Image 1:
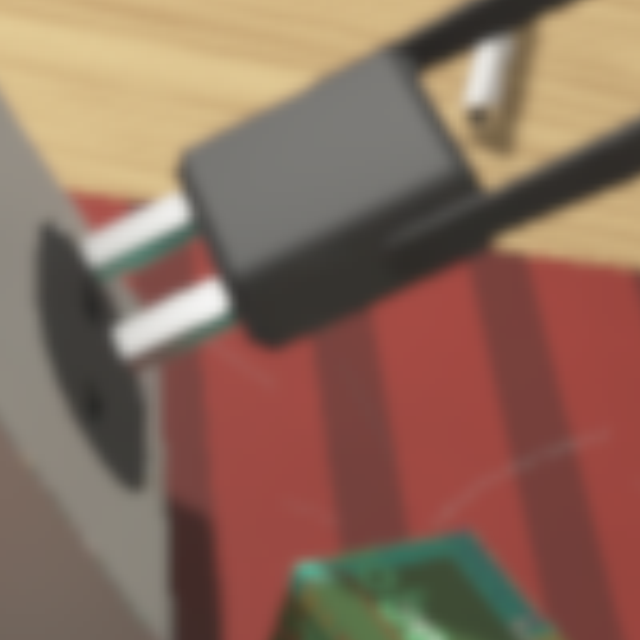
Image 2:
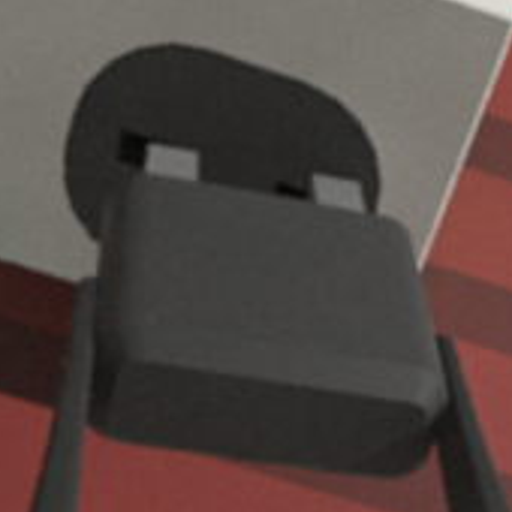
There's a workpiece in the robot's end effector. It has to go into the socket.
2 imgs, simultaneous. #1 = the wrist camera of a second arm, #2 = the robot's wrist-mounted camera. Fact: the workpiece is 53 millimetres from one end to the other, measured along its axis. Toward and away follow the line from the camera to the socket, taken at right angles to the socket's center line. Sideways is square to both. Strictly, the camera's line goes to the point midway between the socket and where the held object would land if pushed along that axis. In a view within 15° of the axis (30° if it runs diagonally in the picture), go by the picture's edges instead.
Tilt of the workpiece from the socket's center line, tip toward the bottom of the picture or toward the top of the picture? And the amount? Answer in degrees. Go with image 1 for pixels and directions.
3 deg down
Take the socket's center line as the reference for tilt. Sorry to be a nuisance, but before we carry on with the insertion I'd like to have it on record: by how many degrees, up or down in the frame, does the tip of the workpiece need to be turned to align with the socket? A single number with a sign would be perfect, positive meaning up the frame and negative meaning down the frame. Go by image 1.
+3°
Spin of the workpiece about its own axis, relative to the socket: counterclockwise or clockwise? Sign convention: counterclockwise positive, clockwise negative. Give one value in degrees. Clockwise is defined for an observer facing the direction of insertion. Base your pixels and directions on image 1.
4
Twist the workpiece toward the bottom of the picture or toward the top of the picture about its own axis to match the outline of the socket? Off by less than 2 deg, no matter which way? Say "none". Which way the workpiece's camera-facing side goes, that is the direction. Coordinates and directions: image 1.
up
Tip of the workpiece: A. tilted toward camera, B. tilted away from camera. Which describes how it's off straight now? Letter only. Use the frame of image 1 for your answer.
A
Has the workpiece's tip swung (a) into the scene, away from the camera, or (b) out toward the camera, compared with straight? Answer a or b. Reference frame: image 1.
b
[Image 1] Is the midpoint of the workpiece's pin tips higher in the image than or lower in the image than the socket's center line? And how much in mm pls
6 mm higher
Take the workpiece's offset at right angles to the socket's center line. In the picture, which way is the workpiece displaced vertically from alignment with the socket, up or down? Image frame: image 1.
Up
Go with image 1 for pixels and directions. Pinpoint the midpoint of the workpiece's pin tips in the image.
x=105, y=308
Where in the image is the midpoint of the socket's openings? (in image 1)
x=93, y=354
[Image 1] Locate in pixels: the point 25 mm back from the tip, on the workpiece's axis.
x=266, y=230
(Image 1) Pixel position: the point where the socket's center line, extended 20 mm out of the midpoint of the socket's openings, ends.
x=221, y=302
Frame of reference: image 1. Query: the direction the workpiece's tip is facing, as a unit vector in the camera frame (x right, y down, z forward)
[-0.88, 0.42, 0.21]
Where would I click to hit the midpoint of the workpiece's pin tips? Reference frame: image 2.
x=252, y=174
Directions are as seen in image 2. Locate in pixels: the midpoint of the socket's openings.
x=220, y=180
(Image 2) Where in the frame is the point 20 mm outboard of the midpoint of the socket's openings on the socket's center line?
x=196, y=240
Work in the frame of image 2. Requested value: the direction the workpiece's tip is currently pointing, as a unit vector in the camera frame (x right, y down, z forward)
[-0.09, -0.55, 0.83]
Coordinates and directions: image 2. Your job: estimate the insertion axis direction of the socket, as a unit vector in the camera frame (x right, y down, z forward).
[0.07, -0.45, 0.89]
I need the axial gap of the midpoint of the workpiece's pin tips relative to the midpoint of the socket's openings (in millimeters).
4
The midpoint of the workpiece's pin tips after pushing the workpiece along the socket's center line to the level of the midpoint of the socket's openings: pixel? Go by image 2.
x=256, y=164
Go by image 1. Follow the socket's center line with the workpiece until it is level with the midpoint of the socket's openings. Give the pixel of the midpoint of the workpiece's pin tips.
x=80, y=318
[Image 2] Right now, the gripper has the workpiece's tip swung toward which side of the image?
Left
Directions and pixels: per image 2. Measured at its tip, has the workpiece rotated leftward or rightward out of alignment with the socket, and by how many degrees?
Leftward, 11°
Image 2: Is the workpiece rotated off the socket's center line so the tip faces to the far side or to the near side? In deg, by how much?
3 deg to the near side
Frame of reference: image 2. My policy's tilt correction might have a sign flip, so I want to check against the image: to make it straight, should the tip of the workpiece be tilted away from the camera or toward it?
The tip should be tilted away from the camera.
